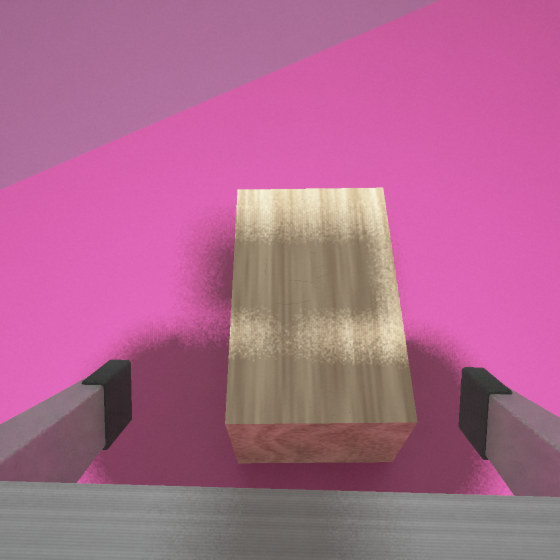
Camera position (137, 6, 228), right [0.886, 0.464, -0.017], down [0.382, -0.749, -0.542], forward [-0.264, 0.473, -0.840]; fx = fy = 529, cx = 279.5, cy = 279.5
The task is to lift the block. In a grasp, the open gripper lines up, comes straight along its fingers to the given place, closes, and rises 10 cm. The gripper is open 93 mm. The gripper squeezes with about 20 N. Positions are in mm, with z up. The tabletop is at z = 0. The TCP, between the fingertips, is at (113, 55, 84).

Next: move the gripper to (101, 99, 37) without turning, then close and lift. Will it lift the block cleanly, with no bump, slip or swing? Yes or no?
Yes
